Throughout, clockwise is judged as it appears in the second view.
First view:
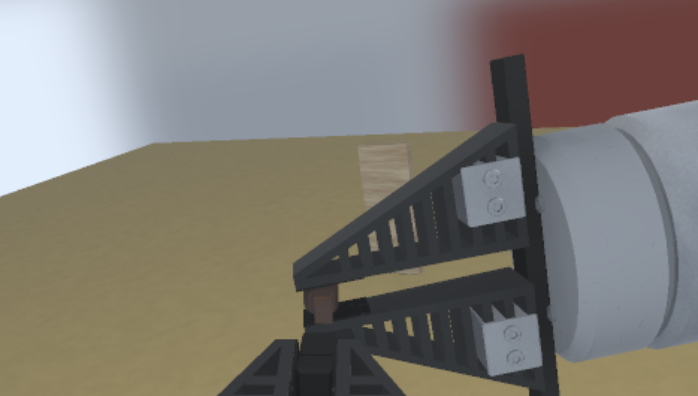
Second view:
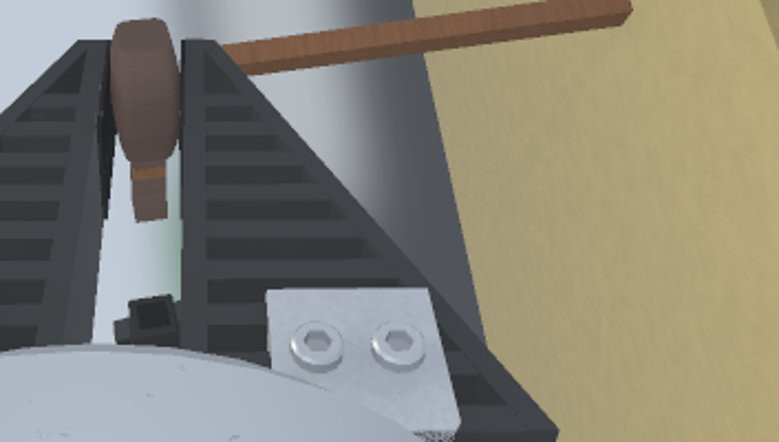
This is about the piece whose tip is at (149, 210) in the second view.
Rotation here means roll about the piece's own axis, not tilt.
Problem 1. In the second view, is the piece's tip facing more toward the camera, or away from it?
away

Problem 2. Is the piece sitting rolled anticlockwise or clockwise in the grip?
anticlockwise

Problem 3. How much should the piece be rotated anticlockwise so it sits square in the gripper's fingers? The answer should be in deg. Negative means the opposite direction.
-11
